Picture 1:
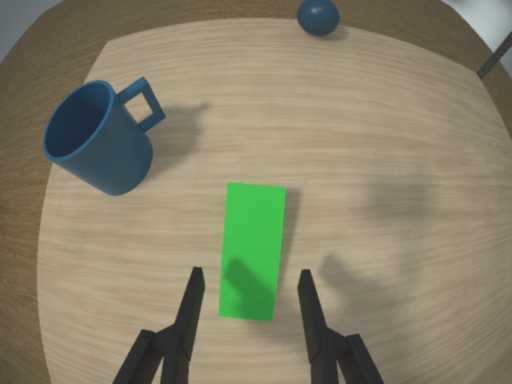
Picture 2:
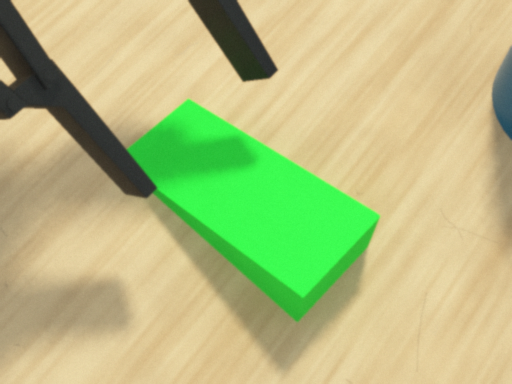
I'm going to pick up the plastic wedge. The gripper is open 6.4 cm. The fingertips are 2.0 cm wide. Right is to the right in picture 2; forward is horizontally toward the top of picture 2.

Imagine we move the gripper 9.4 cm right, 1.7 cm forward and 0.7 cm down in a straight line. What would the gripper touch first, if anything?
Nothing
